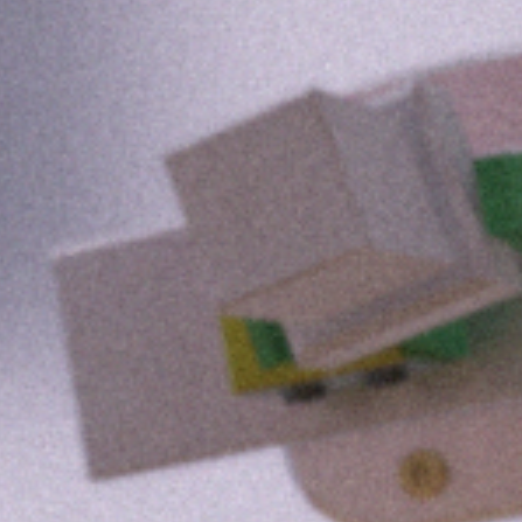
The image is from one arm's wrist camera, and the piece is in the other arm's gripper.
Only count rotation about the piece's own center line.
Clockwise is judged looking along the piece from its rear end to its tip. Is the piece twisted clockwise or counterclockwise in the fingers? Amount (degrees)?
clockwise, 10.4 deg

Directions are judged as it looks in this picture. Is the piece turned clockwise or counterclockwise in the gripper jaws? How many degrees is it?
counterclockwise, 10.4 deg

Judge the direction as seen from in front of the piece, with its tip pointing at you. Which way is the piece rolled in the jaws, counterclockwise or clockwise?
counterclockwise
